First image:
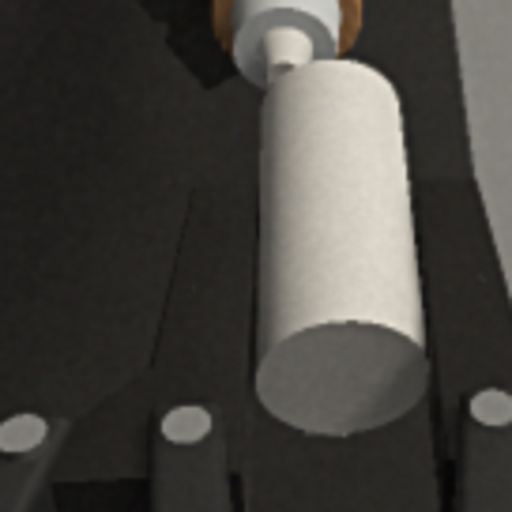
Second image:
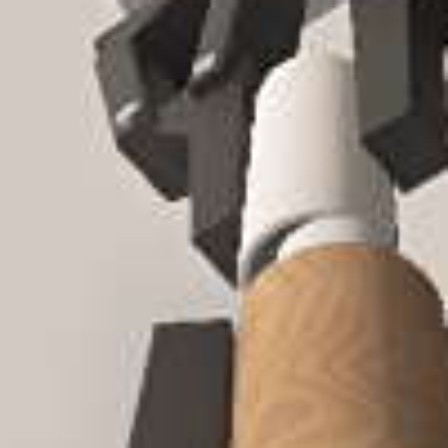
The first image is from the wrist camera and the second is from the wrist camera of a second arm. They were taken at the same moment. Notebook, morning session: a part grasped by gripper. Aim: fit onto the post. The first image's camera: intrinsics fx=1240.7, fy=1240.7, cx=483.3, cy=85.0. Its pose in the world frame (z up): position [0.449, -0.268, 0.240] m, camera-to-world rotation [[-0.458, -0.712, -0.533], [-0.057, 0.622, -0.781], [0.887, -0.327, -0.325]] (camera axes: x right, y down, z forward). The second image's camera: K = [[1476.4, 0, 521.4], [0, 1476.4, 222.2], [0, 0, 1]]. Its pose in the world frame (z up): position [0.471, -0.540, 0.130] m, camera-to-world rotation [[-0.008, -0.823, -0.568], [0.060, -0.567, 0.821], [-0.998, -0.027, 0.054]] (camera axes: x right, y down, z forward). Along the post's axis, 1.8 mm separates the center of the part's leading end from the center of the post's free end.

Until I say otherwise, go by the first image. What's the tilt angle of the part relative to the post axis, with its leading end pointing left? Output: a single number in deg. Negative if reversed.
1
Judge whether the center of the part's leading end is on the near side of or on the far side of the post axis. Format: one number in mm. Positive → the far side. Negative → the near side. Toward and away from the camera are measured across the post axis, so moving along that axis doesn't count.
4.7
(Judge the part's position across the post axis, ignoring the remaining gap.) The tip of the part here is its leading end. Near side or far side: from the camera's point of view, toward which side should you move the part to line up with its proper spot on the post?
Near side
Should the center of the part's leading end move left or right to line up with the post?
left
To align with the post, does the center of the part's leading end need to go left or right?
left
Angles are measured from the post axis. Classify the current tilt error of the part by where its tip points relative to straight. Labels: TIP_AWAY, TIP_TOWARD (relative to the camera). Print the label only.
TIP_TOWARD
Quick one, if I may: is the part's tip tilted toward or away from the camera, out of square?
Toward
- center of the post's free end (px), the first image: (284, 77)
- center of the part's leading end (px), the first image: (330, 112)
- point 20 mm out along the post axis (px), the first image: (280, 164)
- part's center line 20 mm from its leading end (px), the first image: (335, 212)
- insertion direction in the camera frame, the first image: [-0.11, -0.55, 0.83]
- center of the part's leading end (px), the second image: (317, 279)
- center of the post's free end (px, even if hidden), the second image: (337, 235)
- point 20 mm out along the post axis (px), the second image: (333, 146)
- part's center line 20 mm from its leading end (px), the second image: (319, 198)
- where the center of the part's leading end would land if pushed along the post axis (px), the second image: (318, 287)
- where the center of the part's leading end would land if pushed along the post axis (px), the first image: (330, 105)
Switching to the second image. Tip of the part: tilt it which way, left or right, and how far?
2° to the right
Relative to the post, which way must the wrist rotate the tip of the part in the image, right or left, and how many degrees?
Right, 2 degrees
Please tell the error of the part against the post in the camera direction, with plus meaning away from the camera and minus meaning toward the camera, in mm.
+7.6 mm
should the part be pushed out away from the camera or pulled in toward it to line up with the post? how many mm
pulled in toward the camera, 7.6 mm
